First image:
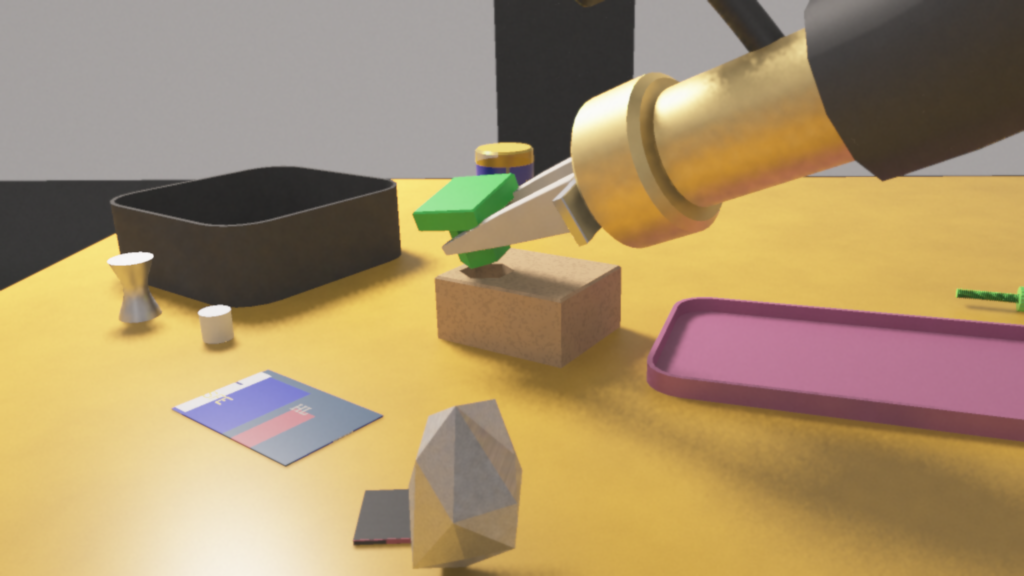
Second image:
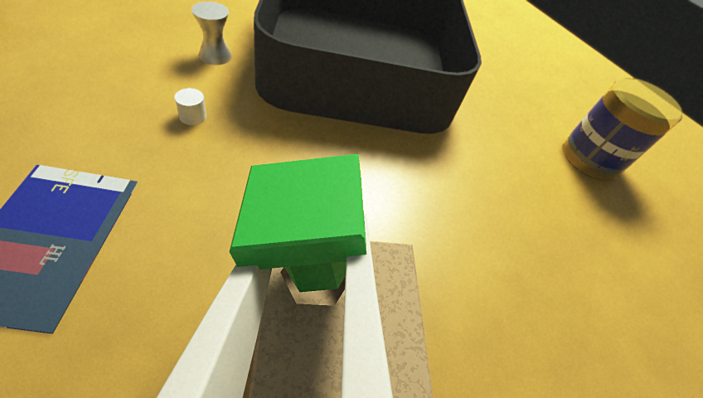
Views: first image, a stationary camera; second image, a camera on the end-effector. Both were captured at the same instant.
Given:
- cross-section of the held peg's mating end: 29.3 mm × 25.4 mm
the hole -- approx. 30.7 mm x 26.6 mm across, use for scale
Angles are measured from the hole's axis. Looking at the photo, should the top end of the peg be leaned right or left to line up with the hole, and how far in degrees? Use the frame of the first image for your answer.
Right, 17°
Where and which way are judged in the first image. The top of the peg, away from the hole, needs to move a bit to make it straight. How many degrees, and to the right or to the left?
17° to the right
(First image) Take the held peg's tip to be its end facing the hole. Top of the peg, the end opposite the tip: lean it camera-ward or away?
Away
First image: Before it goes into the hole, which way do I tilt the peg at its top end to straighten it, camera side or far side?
Far side
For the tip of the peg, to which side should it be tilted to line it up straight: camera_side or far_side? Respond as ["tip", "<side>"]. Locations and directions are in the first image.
["tip", "camera_side"]
